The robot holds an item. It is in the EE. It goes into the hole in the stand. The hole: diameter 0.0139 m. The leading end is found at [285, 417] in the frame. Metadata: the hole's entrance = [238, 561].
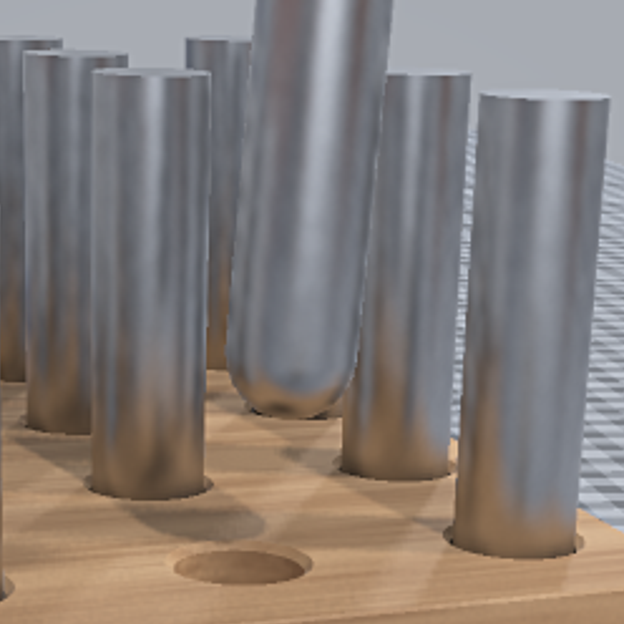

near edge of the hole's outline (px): [237, 582]
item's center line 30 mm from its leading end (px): [313, 117]
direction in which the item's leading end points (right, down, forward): [-0.08, 0.96, 0.26]
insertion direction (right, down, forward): [-0.02, 0.95, 0.31]
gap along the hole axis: 16 mm
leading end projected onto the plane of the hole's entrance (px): [280, 565]

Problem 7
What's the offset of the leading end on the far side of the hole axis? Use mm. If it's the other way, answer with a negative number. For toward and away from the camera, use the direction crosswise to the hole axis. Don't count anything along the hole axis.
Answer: -1

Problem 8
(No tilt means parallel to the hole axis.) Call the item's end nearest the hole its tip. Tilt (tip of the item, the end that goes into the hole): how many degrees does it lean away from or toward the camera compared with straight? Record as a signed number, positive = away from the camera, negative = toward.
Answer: -3°

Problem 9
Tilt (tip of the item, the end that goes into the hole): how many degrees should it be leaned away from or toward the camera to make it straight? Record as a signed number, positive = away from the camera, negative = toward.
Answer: 3°

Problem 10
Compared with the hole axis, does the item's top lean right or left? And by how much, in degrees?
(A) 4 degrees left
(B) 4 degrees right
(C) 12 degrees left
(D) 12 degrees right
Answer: B

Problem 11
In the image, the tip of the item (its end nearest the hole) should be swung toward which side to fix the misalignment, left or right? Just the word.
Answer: right
